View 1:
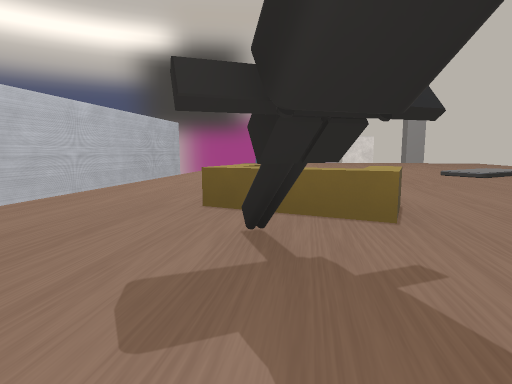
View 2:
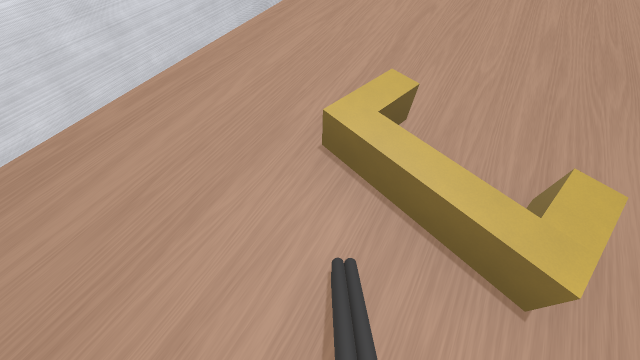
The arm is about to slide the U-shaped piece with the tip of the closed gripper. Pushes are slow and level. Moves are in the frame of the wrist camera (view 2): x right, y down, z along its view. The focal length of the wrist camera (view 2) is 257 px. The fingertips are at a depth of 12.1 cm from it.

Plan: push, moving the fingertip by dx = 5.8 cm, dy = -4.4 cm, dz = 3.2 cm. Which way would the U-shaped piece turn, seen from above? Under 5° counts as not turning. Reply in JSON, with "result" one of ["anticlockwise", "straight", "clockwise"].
{"result": "straight"}

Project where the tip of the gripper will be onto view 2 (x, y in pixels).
(435, 178)

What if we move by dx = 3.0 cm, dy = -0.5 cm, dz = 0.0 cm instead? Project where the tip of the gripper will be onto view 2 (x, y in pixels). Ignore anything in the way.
(406, 261)

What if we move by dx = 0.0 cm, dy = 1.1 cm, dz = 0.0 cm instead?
(343, 296)
